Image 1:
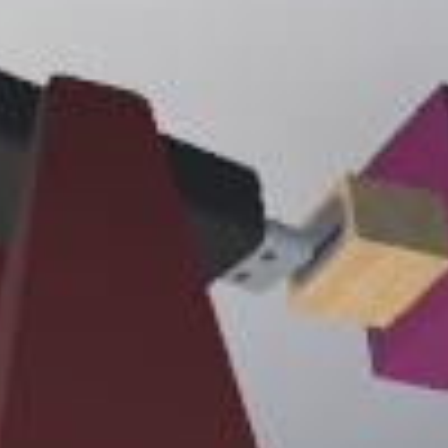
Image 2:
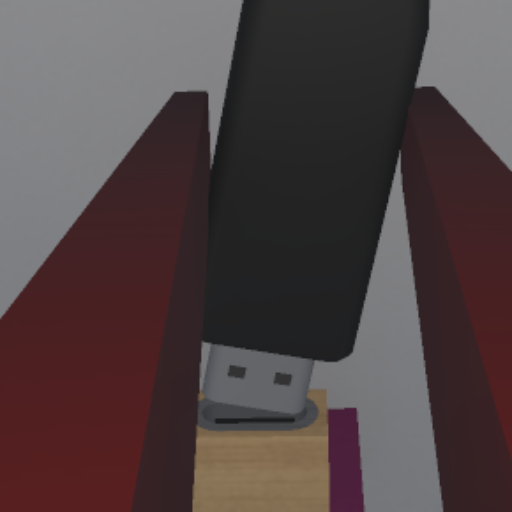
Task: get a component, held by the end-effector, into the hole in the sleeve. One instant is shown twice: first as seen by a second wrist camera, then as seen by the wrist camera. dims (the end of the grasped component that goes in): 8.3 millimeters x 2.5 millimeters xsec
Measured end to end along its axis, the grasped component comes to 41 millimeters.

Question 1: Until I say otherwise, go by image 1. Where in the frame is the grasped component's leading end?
[285, 264]
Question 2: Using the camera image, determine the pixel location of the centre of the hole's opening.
[318, 241]
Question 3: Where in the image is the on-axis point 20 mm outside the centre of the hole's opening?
[98, 191]
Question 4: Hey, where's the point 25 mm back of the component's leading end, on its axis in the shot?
[29, 170]
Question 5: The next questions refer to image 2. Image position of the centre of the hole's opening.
[254, 412]
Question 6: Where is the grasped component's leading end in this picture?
[252, 400]
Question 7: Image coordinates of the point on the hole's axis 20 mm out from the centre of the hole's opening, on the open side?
[247, 197]
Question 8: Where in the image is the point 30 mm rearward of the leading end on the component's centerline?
[324, 61]
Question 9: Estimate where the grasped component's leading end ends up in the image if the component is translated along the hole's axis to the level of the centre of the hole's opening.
[254, 435]
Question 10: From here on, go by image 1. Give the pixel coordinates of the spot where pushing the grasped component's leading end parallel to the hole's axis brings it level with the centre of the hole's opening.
[322, 272]
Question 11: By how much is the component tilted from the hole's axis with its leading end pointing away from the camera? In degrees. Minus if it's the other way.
10
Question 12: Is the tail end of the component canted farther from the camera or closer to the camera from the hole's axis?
Closer
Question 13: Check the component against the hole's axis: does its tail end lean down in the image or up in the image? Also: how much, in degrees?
Up, 6°
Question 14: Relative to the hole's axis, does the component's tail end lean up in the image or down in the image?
Up
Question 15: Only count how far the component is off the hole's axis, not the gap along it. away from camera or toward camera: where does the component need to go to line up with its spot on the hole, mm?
away from camera, 1.7 mm
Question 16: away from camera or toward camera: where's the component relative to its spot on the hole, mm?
toward camera, 1.7 mm
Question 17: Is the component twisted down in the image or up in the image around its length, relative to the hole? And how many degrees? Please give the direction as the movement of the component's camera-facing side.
0°
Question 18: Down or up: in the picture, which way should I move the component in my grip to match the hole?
up
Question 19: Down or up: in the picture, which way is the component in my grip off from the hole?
down
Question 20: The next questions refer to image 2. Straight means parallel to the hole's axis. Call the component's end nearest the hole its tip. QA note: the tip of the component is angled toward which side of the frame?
Left
